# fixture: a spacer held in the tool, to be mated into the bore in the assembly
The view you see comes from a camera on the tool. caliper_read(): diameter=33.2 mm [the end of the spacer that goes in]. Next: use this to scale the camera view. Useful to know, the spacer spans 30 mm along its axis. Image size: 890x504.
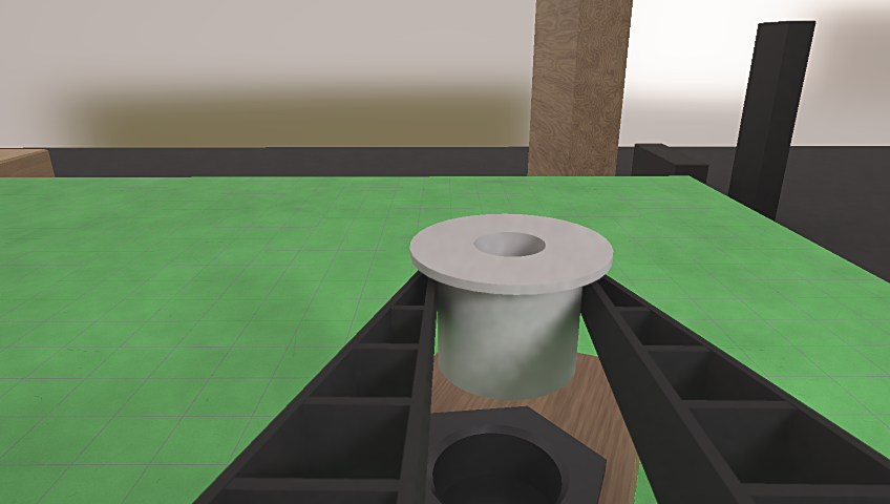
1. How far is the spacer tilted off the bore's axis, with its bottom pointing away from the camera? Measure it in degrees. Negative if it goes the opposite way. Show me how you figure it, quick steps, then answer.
If it were straight, the spacer would be seen about 59° from end-on
It's seen about 58° from end-on
Its tail end leans 59 - 58 = 1° towards the camera, so its bottom points away from the camera
Answer: +1
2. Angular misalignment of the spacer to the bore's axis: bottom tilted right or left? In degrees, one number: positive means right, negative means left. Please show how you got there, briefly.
Bottom at x=506, y=359
20 mm back along its center line: x=508, y=284
If it were straight, that would be at x=509, y=283
The difference has a component of 0.6 px left
At about 4.35 px/mm, that's 0.6 / 4.35 = 0.1 mm
Its tail end leans asin(0.1 / 20) = 0° that way
Answer: 0
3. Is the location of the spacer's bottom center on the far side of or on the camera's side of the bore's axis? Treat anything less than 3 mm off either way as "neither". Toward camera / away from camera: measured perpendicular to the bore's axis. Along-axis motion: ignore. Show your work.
Bottom at x=506, y=359, bore at x=496, y=469
Gap along the axis ≈ 33.1 mm
Pushed straight in, it lands at x=501, y=468
Its miss has a component of 0.8 px away from the camera
Scale that way ≈ 2.66 px/mm
Offset = 0.8 / 2.66 = 0.3 mm
Answer: neither
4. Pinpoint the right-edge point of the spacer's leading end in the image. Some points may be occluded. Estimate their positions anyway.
x=575, y=362
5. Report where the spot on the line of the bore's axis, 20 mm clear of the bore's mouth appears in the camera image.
x=499, y=404
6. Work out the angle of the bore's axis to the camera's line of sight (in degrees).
49°
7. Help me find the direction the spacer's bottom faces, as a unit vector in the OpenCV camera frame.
[0.01, 0.93, 0.36]
